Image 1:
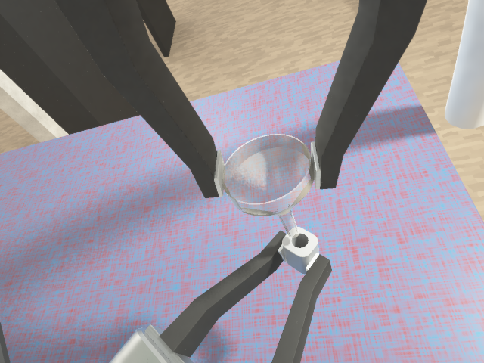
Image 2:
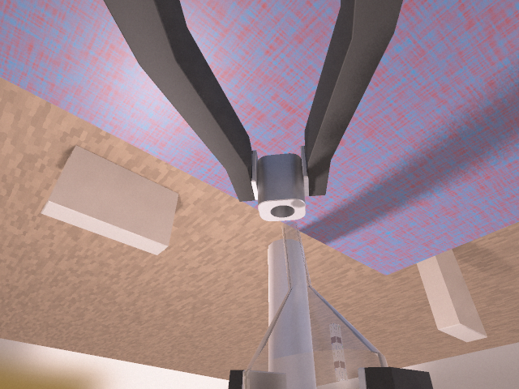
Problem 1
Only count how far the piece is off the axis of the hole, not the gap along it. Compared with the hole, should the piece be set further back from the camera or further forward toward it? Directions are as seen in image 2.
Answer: Further back

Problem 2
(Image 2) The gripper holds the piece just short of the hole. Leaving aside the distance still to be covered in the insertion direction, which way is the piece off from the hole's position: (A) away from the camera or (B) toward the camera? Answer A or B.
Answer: B

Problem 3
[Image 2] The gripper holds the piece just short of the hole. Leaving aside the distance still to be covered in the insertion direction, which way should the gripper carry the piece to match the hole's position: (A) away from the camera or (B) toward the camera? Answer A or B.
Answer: A

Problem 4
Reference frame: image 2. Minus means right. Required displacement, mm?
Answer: 3.0 mm

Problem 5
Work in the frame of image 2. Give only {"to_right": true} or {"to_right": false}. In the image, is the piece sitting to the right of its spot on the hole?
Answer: {"to_right": true}

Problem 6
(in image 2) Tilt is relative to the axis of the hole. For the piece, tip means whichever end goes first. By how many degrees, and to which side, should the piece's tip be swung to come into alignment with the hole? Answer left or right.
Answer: 5 degrees, right

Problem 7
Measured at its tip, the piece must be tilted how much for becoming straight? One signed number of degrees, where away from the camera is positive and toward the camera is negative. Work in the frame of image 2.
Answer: -5°
